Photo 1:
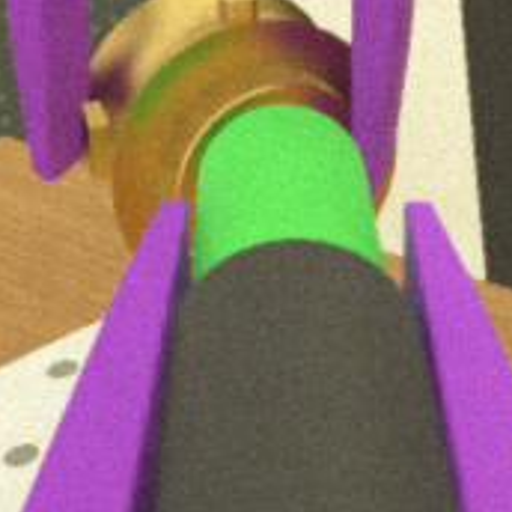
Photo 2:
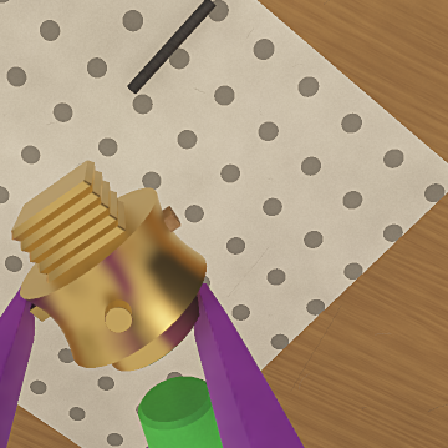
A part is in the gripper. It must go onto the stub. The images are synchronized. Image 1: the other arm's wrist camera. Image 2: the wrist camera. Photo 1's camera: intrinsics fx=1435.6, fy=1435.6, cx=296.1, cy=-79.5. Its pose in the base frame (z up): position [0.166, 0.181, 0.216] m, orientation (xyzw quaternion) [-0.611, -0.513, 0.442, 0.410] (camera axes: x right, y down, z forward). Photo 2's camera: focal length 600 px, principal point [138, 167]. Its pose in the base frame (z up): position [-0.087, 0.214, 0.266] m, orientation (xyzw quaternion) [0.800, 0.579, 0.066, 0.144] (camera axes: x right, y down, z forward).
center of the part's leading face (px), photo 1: [280, 188]
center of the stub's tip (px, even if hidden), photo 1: [281, 180]
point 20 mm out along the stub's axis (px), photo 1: [277, 120]
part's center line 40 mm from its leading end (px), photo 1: [192, 90]
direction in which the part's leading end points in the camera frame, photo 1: [0.36, 0.21, -0.91]
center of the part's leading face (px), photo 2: [156, 329]
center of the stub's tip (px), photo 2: [174, 397]
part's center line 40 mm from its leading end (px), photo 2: [63, 208]
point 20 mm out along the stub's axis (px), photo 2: [152, 328]
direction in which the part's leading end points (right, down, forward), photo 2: [0.57, 0.79, 0.22]
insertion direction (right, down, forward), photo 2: [0.28, 0.93, 0.23]
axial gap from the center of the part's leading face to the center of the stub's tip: 15.4 mm
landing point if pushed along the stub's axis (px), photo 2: [172, 380]
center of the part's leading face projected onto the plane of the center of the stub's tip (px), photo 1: [283, 239]
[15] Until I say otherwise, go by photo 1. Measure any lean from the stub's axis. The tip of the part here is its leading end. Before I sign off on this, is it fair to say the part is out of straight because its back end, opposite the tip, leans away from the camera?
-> No
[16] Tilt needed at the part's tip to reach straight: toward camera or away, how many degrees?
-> Toward, 2°
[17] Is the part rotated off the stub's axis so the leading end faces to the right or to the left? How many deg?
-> right, 19°
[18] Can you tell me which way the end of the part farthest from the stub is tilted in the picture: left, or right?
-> Left
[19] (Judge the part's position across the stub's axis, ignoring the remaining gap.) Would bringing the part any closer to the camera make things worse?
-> No
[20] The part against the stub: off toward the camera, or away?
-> away
